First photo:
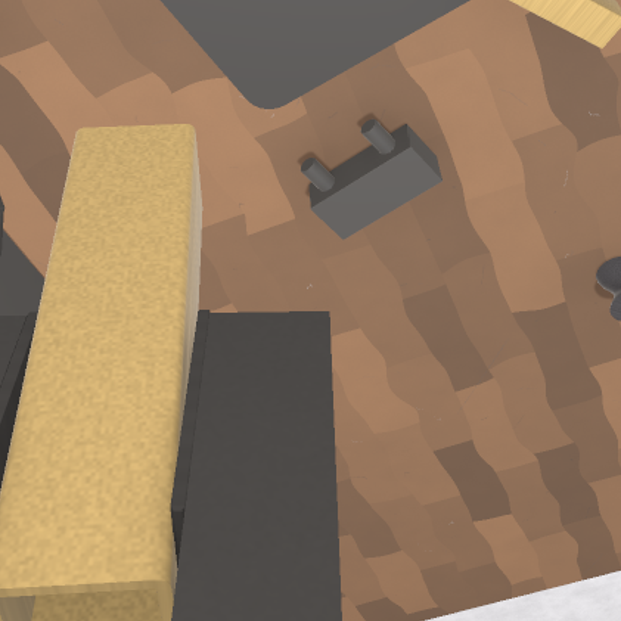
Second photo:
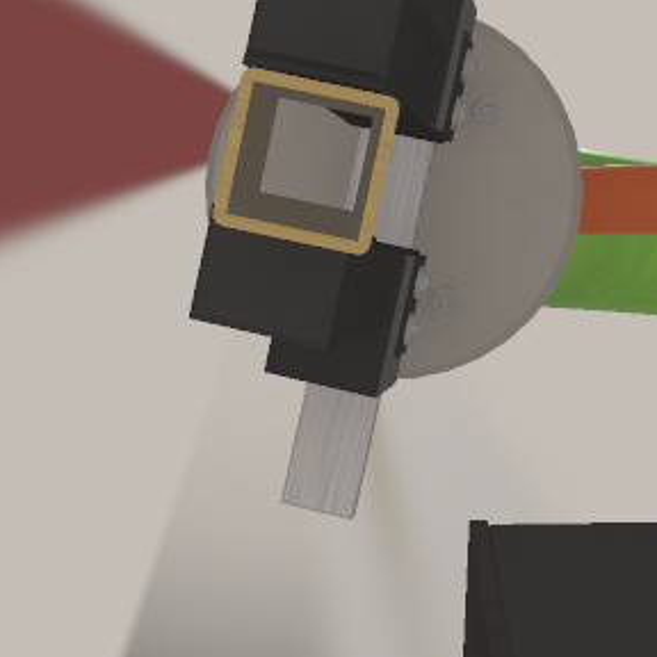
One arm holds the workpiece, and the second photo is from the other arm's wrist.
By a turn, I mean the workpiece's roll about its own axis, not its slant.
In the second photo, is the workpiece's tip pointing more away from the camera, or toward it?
Toward
